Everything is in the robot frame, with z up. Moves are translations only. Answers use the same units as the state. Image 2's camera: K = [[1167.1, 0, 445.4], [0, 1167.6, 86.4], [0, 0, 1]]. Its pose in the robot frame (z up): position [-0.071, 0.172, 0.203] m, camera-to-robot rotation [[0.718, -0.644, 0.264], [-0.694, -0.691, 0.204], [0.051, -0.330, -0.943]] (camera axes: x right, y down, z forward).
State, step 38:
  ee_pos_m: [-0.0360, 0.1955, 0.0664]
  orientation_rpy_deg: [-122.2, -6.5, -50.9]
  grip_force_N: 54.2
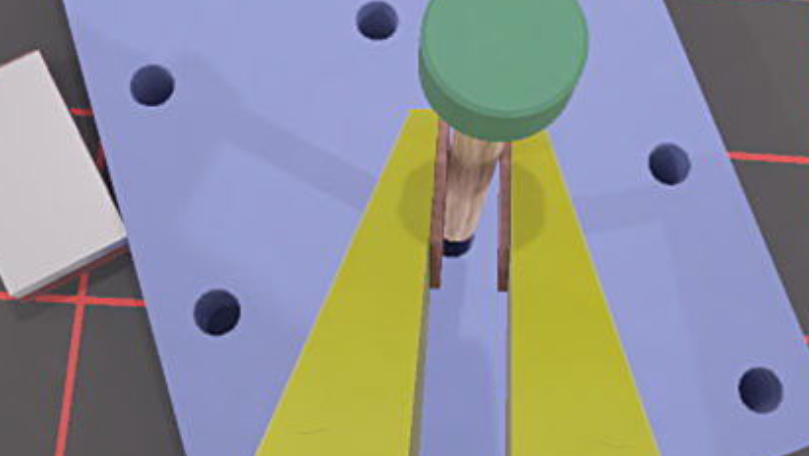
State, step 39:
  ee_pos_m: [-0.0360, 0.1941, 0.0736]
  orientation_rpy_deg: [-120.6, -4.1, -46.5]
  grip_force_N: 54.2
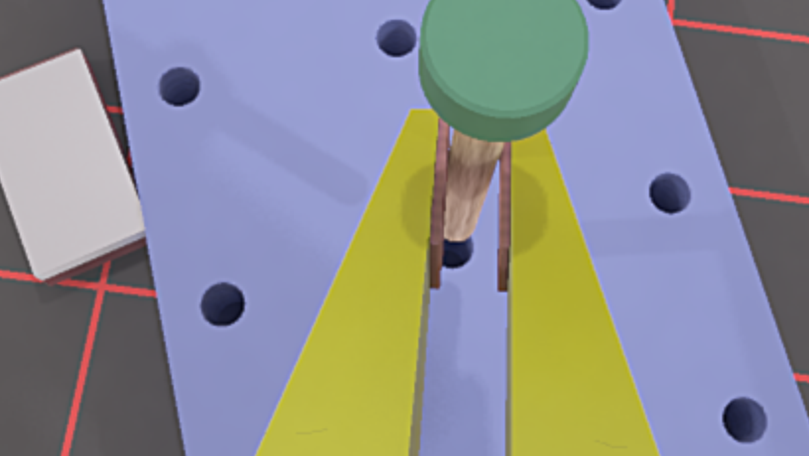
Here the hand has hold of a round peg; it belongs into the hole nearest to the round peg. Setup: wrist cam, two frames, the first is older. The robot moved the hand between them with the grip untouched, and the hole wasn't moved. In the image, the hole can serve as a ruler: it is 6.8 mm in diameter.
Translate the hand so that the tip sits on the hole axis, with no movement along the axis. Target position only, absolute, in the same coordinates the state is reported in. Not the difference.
[-0.0357, 0.1938, 0.0736]
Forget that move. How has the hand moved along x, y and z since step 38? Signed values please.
[0.0000, -0.0014, 0.0072]
